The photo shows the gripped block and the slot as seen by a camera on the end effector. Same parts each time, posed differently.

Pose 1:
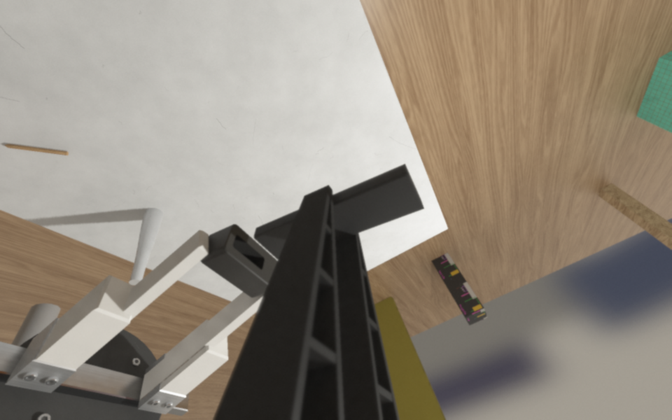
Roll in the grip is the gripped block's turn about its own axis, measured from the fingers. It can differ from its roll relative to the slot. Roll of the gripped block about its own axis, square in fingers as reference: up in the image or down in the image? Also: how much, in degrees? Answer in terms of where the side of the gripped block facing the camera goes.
0°

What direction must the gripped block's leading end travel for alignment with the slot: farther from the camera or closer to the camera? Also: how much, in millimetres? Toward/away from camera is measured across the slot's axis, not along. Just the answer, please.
0.0 mm

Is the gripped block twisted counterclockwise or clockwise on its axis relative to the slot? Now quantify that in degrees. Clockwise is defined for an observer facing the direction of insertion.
0°

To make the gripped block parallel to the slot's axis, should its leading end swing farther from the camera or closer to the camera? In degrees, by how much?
0°
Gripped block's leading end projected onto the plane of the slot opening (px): (249, 252)

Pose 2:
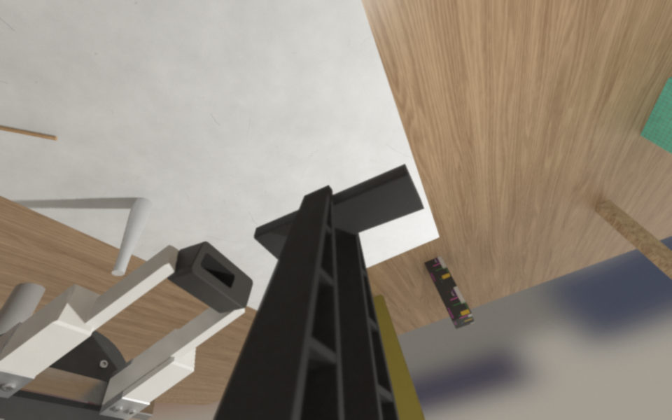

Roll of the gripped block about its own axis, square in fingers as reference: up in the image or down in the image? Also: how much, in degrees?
0°

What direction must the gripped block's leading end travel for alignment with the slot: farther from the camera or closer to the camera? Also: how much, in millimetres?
6.1 mm closer

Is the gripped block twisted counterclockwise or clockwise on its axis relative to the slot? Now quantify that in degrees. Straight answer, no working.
0°

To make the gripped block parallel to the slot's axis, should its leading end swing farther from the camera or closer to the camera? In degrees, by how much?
0°
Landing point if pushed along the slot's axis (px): (224, 258)

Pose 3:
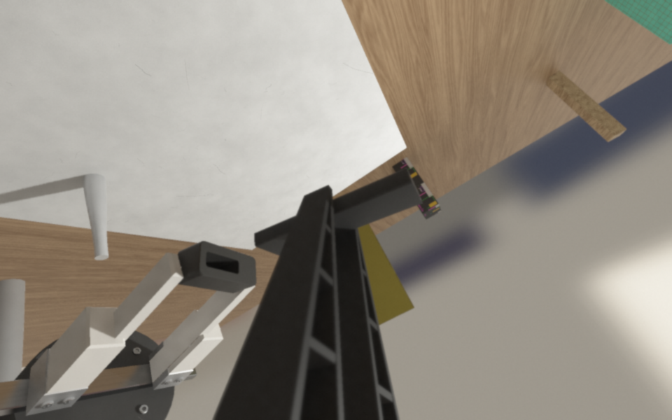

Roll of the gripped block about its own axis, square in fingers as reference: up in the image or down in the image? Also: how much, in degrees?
21° down

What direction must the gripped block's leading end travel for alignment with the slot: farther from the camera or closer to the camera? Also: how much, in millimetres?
0.0 mm

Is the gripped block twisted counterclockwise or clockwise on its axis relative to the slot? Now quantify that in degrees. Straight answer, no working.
0°

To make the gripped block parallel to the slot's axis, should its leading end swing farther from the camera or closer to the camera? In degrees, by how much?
0°
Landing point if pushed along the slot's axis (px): (223, 263)

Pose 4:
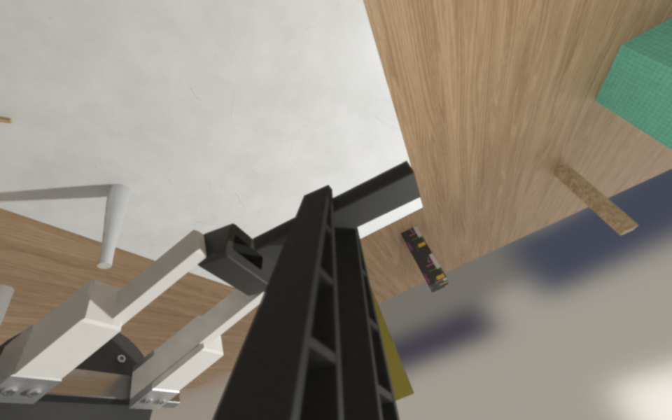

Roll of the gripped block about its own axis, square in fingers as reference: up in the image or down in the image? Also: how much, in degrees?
19° down

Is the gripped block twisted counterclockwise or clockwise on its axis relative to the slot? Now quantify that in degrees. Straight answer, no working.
11° counterclockwise

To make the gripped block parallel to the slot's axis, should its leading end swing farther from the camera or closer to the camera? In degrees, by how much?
5° farther
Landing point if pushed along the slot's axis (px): (250, 257)
